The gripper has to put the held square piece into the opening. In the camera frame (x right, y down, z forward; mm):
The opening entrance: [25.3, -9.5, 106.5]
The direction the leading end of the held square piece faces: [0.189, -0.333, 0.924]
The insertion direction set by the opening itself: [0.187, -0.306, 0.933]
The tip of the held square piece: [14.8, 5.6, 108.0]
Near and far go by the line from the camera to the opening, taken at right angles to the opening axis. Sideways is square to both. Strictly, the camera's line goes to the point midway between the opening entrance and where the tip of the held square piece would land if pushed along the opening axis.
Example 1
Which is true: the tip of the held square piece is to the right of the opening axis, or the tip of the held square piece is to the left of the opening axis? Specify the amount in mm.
10.0 mm left
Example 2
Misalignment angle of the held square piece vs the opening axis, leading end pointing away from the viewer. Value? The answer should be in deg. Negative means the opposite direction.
-2
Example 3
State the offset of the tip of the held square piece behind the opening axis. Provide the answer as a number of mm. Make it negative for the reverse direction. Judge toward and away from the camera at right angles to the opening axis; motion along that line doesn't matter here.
14.7
